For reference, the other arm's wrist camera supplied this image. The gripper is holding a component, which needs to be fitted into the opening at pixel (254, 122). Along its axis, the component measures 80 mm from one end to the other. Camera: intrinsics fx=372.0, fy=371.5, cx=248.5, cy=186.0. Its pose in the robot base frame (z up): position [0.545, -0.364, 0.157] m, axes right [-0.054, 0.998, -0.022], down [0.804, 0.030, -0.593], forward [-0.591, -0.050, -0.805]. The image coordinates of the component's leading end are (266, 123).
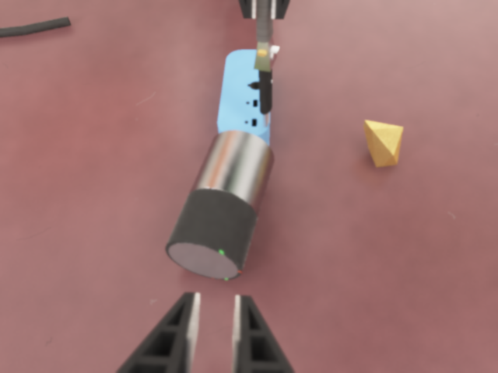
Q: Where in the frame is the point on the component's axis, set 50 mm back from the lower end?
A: (265, 37)

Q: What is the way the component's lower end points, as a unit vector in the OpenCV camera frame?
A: [0.05, 0.59, 0.80]

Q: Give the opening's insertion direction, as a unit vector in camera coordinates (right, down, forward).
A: [0.02, 0.59, 0.80]

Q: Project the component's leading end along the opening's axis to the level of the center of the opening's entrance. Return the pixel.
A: (266, 124)

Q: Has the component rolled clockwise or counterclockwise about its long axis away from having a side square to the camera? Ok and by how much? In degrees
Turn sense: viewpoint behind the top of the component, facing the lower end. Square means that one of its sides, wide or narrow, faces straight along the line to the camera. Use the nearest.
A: Unclear from this view: probably between 40° clockwise and 8° clockwise. A closer look or another angle would help.

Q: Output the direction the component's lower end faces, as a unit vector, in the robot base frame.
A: [0.00, 0.02, -1.00]

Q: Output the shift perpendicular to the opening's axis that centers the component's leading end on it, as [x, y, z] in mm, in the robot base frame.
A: [-1.6, -6.4, 0.0]

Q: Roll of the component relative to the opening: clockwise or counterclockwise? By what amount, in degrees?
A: Hard to tell from this view: probably between 22° clockwise and 10° counterclockwise. A closer look or another angle would help.

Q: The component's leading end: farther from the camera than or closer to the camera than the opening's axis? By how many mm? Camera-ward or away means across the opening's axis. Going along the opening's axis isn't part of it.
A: closer, 1.8 mm

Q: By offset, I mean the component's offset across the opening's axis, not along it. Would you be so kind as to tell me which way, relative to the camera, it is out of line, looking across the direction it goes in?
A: Toward the camera

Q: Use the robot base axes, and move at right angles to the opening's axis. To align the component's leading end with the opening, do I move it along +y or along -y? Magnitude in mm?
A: -y, 6.4 mm

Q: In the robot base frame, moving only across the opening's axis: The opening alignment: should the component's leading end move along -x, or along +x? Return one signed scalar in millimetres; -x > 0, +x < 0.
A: 1.6

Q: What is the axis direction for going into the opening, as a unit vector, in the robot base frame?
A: [0.00, 0.00, -1.00]
